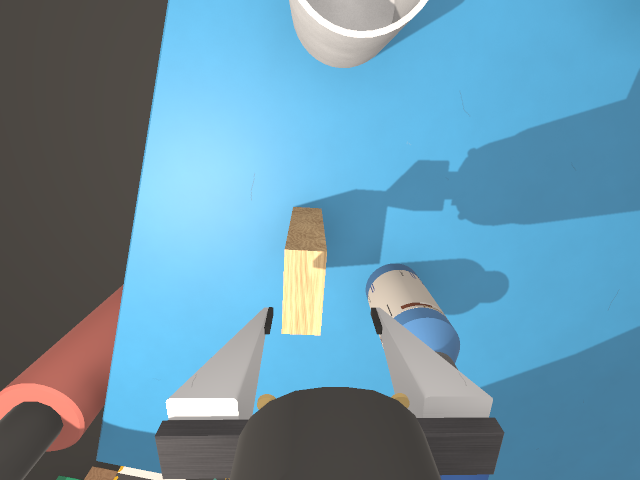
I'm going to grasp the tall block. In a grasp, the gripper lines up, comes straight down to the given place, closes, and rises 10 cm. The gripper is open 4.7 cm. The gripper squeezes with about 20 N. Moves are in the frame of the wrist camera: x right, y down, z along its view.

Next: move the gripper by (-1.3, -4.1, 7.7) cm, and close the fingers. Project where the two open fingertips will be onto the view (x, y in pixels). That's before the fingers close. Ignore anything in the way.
(270, 230) and (336, 231)

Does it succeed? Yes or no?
Yes

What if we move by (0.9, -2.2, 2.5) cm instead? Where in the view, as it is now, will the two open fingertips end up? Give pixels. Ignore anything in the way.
(295, 261) and (379, 262)

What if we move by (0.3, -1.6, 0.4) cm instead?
(280, 276) and (375, 276)

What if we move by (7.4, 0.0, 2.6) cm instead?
(411, 300) and (494, 300)

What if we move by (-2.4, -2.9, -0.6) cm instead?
(220, 249) and (321, 250)
